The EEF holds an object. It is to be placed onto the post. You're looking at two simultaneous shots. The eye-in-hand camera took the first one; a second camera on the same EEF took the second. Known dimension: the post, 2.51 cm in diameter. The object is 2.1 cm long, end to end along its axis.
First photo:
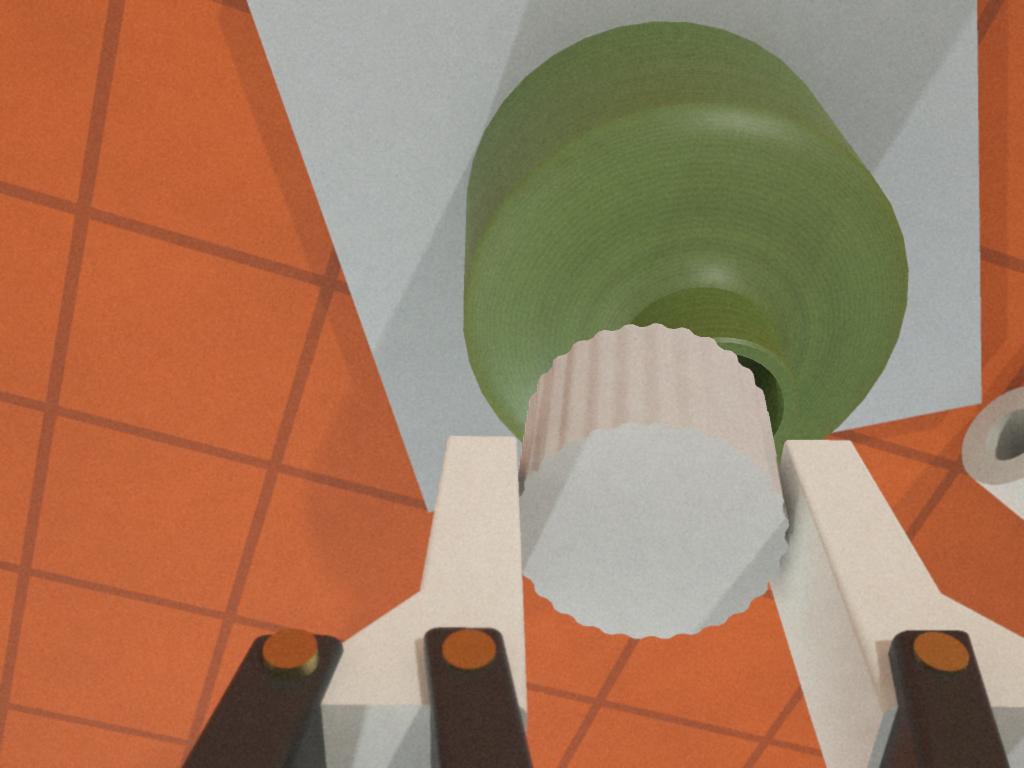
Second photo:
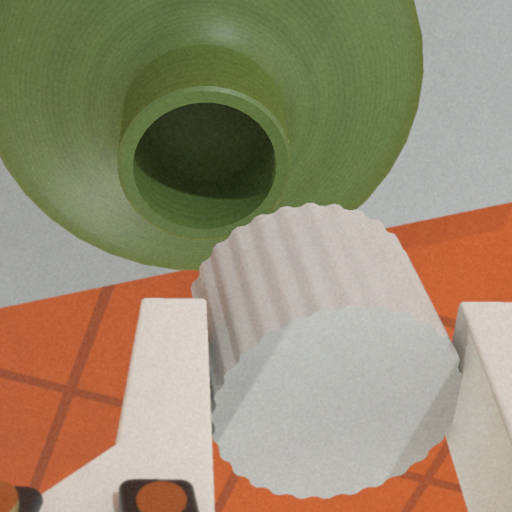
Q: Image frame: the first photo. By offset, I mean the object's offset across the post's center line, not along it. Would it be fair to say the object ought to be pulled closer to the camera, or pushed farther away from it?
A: pushed
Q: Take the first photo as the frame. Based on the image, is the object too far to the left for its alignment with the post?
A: Yes
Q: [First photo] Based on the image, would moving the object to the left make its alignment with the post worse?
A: Yes
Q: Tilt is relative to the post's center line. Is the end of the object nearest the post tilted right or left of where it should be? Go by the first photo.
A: right
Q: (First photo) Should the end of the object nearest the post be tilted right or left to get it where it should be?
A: left
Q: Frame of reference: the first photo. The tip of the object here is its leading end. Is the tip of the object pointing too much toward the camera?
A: No
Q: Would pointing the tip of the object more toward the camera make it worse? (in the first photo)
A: No
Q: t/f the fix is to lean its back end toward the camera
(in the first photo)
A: false
